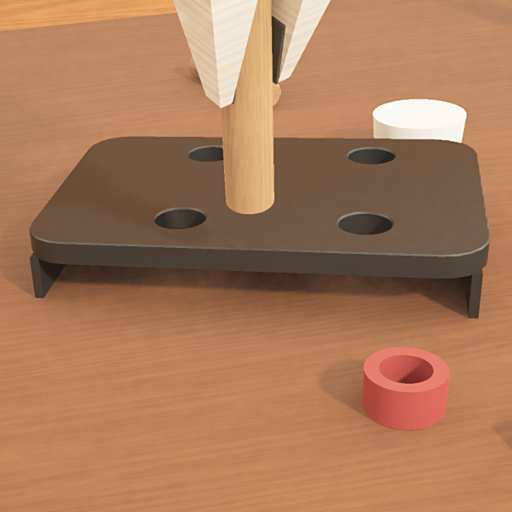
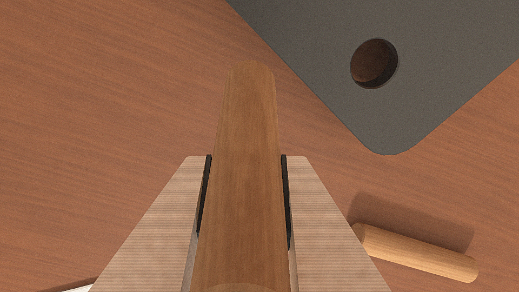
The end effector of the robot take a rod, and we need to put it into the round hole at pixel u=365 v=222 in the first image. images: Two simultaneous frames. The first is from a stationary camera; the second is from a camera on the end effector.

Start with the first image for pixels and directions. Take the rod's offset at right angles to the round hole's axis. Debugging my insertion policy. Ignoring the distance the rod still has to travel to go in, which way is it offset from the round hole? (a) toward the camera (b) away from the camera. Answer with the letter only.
a
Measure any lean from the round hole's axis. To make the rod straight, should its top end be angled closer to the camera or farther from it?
It should be angled farther from the camera.
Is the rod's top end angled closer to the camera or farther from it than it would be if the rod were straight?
It's angled closer to the camera.
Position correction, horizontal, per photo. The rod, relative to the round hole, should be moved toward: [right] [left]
Right
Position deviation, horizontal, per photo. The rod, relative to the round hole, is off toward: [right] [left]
Left
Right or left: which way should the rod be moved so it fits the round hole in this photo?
right
